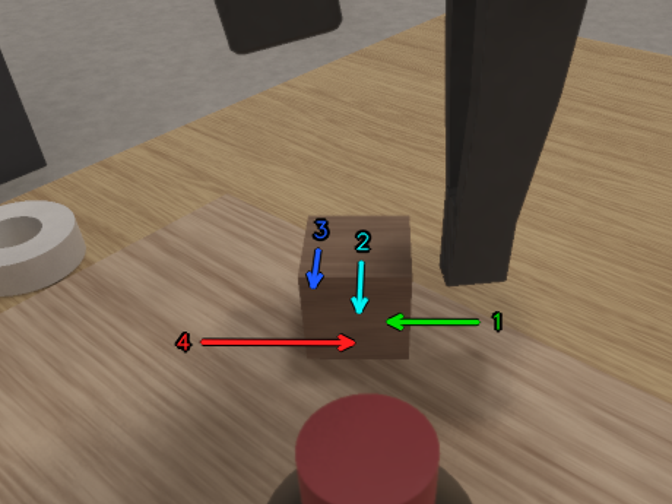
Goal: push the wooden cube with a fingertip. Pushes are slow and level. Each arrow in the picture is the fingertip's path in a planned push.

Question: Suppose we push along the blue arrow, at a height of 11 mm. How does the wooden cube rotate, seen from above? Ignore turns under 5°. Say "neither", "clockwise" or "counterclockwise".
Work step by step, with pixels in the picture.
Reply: The push goes from [318, 250] to [313, 286].
In the picture, it goes mostly down.
The center of mass is at [358, 287]. Projected to the push's height, it's at [358, 308].
The push's line passes left of the center of mass.
Pushing down, left of the center of mass, turns it counterclockwise.
Answer: counterclockwise
